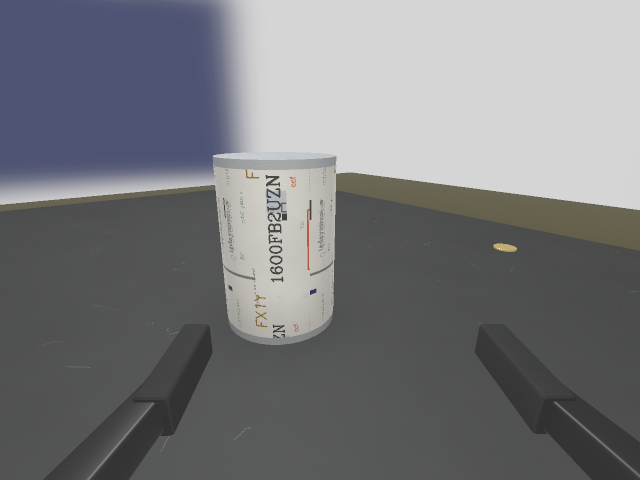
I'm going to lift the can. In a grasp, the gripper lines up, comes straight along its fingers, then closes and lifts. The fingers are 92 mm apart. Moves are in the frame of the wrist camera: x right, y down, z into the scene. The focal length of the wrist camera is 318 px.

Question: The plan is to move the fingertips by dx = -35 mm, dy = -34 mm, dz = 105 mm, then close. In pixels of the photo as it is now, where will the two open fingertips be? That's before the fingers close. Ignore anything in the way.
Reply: [212, 239] and [348, 240]

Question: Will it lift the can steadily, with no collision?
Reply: Yes
